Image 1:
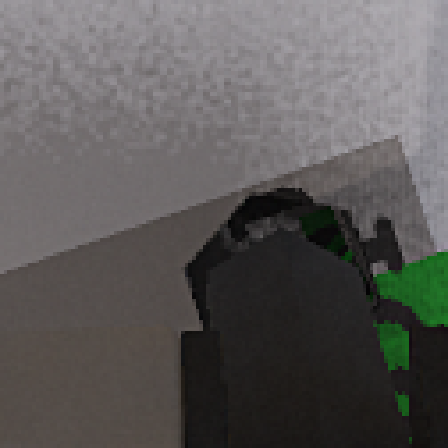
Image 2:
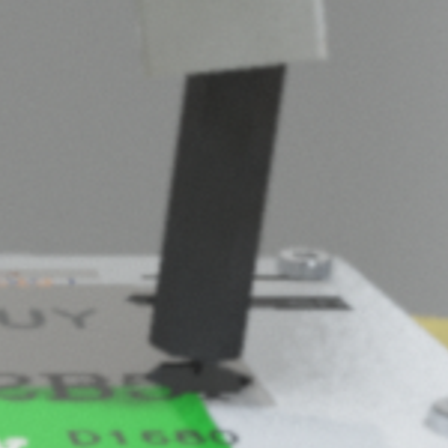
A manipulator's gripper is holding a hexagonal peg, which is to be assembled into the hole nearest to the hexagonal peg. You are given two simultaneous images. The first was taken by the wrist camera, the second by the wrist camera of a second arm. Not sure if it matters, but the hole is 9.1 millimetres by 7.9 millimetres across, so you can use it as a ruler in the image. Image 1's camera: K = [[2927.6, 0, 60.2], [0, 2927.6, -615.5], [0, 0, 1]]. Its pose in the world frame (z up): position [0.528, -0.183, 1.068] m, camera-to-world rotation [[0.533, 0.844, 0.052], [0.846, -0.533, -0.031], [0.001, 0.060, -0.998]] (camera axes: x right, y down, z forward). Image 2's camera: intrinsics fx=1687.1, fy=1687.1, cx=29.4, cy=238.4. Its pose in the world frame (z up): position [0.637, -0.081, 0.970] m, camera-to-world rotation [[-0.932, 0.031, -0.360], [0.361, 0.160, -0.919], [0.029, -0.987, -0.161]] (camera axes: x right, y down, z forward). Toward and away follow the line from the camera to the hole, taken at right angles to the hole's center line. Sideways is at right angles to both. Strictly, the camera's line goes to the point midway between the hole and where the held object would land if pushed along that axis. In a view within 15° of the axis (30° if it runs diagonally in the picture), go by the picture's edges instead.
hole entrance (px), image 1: (283, 286)
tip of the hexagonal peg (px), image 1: (284, 311)
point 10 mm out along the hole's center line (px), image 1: (320, 367)
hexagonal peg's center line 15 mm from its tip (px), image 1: (303, 417)
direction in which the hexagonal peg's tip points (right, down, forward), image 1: [0.02, 0.04, 1.00]
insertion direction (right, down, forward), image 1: [-0.08, -0.03, 1.00]
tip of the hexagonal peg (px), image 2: (194, 353)
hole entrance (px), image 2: (198, 377)
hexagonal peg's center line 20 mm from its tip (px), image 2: (230, 109)
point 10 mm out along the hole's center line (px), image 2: (206, 258)
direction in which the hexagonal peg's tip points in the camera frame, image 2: [-0.13, 0.98, 0.15]
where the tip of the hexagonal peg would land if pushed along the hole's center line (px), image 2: (193, 375)
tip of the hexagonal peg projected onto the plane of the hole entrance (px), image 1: (277, 297)

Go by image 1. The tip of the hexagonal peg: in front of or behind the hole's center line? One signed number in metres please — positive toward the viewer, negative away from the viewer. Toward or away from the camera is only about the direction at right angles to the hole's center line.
-0.0003

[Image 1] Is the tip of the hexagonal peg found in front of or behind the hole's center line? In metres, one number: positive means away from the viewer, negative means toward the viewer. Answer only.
0.0003

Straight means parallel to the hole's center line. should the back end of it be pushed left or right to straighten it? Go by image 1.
right

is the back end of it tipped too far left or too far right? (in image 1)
left

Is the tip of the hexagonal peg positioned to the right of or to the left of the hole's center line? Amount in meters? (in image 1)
left, 0.0004 m

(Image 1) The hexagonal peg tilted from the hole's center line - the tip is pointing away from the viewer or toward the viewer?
away

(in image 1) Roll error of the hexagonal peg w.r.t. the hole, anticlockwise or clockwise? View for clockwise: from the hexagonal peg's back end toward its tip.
clockwise

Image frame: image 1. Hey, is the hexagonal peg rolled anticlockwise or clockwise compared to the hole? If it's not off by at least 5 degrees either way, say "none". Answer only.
clockwise
